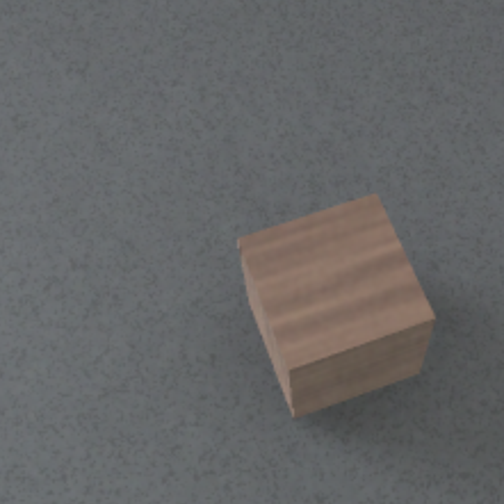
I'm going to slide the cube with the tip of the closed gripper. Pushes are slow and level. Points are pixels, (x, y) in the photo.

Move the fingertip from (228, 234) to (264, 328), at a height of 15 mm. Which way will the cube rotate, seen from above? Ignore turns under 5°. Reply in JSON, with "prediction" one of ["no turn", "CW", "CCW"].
{"prediction": "CCW"}

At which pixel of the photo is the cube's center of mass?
(333, 309)
